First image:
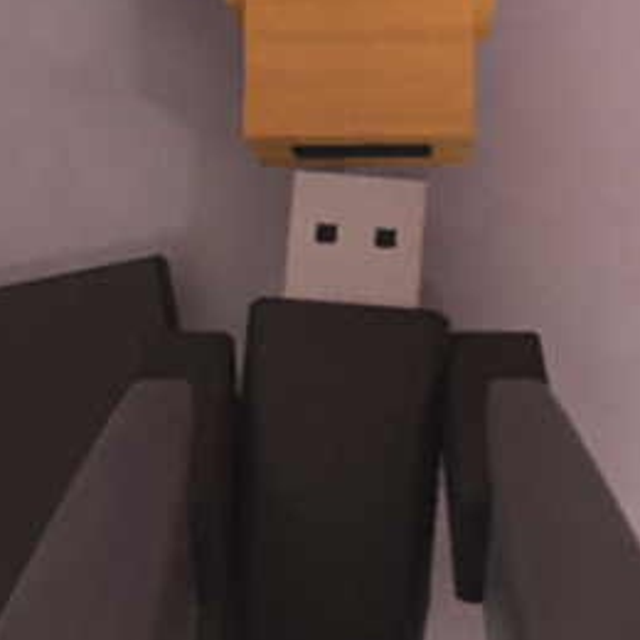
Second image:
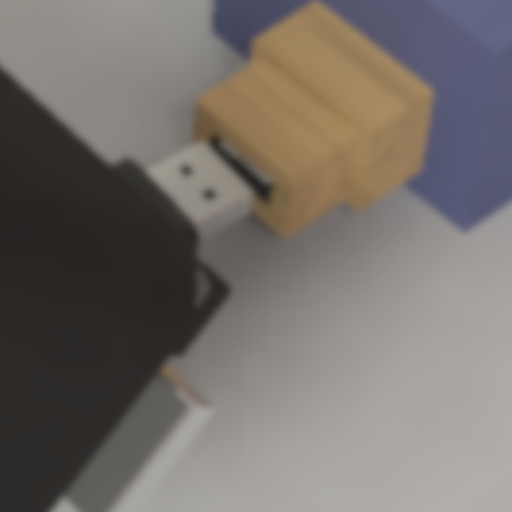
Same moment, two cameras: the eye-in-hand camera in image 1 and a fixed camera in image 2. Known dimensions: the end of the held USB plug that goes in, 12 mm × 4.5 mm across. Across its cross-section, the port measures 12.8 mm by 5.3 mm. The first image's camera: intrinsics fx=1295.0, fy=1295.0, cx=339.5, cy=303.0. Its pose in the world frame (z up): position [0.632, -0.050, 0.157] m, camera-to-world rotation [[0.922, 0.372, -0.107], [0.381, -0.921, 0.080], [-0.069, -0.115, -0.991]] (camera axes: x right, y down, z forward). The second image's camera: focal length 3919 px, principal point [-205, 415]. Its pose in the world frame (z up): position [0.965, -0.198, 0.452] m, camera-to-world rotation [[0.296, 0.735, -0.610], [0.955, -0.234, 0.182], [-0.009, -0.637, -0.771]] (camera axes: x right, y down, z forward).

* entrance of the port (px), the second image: [240, 169]
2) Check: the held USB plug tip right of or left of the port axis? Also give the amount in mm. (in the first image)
0 mm
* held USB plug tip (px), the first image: [360, 179]
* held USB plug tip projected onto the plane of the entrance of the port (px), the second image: [240, 167]
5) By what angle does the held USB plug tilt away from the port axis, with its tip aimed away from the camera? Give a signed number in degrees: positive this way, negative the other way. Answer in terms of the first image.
1
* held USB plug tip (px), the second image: [226, 176]
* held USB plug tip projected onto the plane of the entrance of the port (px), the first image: [360, 150]
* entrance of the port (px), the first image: [362, 151]
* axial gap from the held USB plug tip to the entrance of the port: 3 mm
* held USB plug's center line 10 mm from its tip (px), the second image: [172, 205]
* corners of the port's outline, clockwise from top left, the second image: [211, 131], [273, 181], [270, 207], [208, 156]
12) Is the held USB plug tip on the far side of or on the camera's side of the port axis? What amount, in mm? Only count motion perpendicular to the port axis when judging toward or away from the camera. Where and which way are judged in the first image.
0 mm
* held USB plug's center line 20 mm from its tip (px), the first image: [342, 397]
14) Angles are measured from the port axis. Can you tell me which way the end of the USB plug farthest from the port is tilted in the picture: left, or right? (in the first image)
Left
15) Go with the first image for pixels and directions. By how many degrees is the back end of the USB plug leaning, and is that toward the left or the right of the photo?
5°, toward the left.
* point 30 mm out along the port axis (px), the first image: [361, 481]
